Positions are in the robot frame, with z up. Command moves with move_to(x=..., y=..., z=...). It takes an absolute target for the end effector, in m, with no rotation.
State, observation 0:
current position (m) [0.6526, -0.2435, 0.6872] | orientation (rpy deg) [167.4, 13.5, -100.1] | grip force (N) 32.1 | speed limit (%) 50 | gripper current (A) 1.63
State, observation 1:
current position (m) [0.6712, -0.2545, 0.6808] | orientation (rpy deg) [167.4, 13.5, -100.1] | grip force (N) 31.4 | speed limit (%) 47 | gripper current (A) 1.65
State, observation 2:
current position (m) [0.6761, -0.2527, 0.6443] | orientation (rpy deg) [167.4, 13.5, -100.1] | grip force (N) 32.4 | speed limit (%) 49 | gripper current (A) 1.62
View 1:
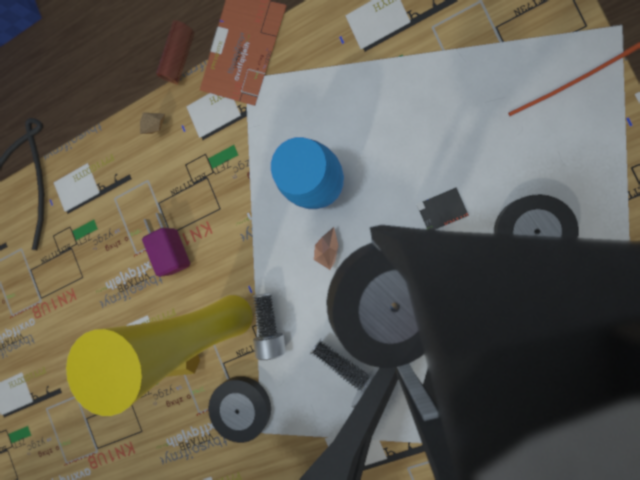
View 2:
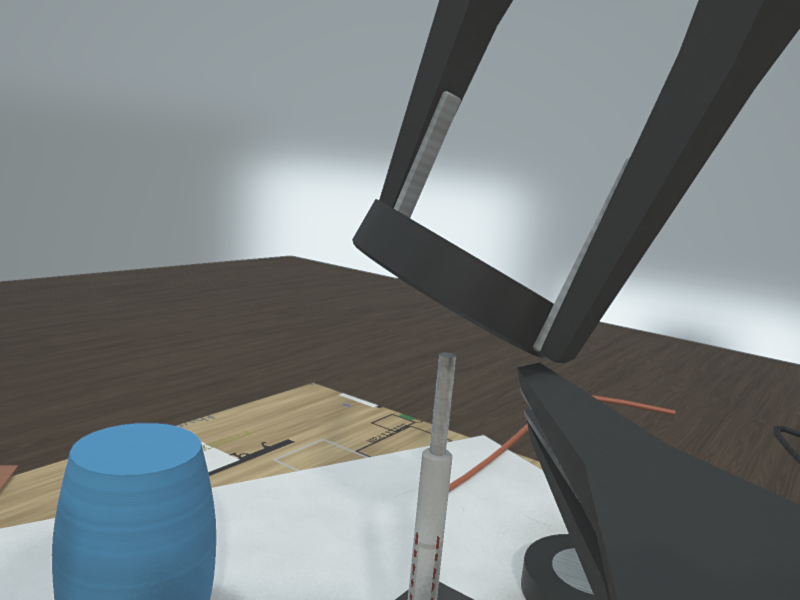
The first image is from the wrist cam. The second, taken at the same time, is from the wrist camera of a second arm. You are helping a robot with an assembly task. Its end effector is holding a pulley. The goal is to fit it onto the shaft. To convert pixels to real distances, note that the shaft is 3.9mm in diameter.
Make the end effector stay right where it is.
move_to(x=0.6761, y=-0.2527, z=0.6443)
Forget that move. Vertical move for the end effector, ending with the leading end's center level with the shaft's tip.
move_to(x=0.6761, y=-0.2527, z=0.6317)
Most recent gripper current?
1.62 A
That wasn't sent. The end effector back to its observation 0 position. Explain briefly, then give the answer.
Now at [0.6761, -0.2527, 0.6443]
Move by [-0.0235, 0.0092, 0.0429]
x: 0.6761 - 0.0235 = 0.6526
y: -0.2527 + 0.0092 = -0.2435
z: 0.6443 + 0.0429 = 0.6872
=> move_to(x=0.6526, y=-0.2435, z=0.6872)
